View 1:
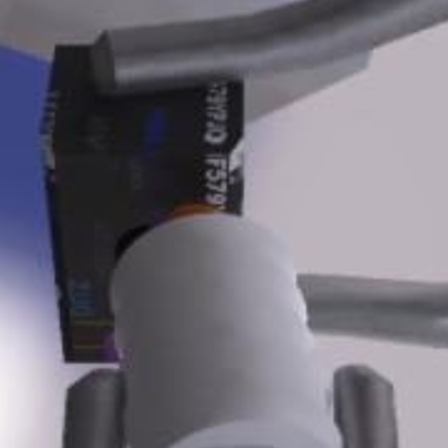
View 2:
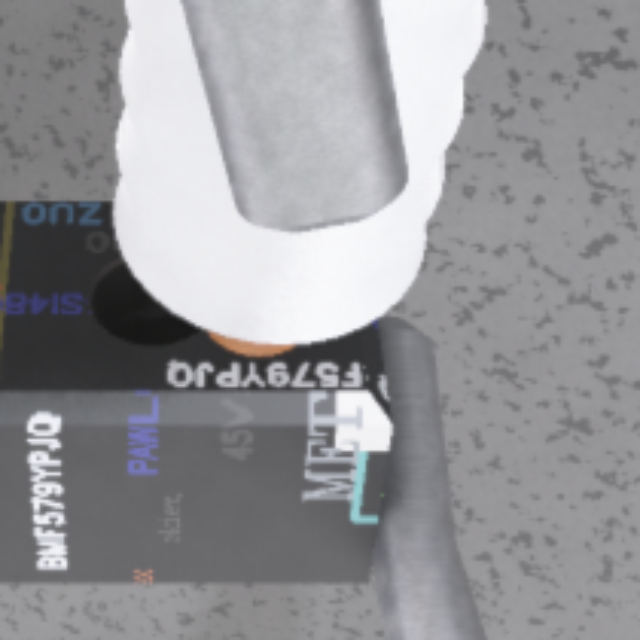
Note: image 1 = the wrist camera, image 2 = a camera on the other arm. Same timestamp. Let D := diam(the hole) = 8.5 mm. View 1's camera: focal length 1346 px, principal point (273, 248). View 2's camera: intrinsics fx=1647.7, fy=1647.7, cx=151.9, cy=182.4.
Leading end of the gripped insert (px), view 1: (193, 232)
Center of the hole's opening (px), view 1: (152, 255)
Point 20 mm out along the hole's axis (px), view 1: (144, 385)
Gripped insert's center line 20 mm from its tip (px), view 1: (216, 358)
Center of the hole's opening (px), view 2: (152, 297)
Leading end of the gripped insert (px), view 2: (255, 308)
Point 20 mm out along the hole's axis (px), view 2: (153, 68)
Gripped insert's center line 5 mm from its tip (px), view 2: (262, 261)
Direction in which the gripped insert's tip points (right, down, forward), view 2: [-0.05, 0.65, 0.76]
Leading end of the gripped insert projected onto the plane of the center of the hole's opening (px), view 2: (253, 348)
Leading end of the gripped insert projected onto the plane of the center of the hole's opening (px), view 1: (194, 209)
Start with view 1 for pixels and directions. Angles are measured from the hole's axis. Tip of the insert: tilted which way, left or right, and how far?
7° to the left
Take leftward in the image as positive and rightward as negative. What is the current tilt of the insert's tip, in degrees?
7°
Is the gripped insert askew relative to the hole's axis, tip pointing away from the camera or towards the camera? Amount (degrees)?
3 deg away
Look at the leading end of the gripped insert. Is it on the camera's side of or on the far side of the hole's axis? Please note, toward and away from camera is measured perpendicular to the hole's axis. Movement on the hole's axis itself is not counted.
Camera's side
